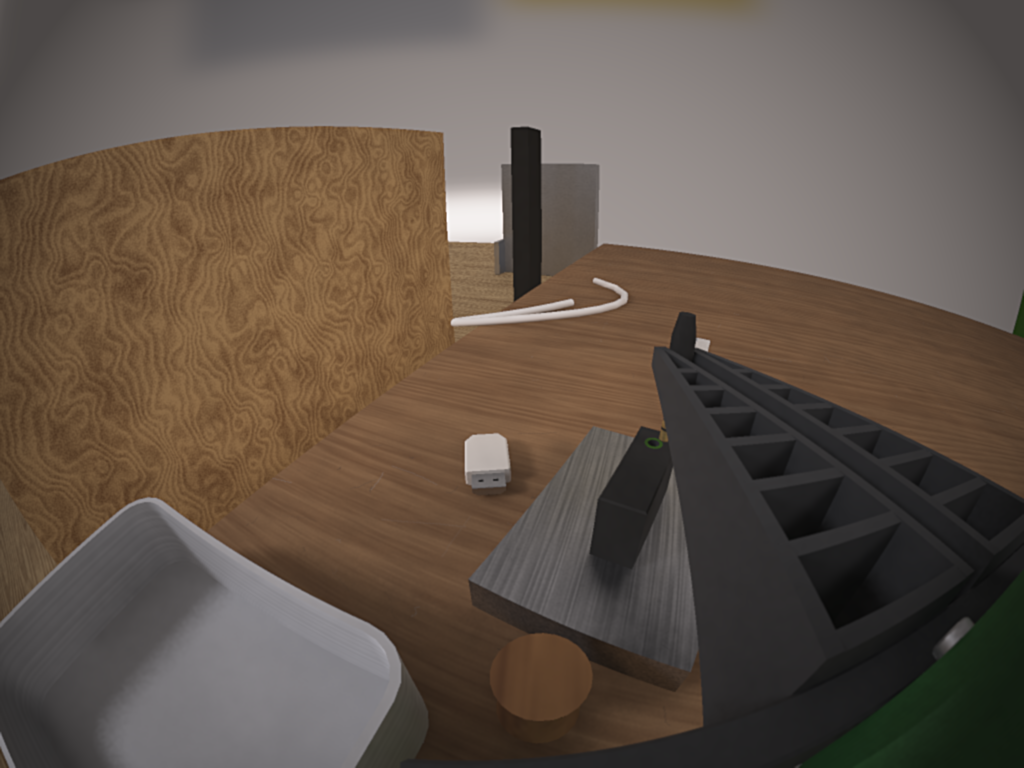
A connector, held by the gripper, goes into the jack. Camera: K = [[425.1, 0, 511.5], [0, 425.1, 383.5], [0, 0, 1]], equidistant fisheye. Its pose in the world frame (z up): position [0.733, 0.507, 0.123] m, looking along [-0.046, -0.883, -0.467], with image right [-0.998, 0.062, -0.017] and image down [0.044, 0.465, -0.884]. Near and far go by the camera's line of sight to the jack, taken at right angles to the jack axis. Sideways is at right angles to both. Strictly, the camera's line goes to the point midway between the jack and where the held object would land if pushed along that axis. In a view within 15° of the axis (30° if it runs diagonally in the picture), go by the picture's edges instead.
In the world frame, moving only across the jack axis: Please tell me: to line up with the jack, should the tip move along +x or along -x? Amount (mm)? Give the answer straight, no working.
2.3 mm +x

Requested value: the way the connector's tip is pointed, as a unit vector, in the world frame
[0.04, 0.05, -1.00]

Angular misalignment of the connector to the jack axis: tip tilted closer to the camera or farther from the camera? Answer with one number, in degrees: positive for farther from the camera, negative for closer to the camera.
-3.6

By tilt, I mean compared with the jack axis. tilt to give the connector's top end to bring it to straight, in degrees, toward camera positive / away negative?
+3.6°

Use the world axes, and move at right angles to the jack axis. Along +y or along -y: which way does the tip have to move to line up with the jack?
-y

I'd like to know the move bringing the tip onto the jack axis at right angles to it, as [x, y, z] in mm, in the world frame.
[2.3, -2.5, 0.0]

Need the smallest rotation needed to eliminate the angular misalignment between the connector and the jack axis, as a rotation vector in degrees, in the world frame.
[-3, 2, 0]
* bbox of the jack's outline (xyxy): [647, 439, 659, 446]
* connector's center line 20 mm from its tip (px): (675, 385)
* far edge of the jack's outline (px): (654, 439)
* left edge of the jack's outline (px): (647, 442)
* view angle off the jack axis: 55.7°
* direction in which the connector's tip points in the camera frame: [-0.02, 0.91, 0.42]
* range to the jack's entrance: 14.6 cm
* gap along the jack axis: 2.8 mm
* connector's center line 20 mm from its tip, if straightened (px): (674, 386)
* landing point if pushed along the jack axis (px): (662, 447)
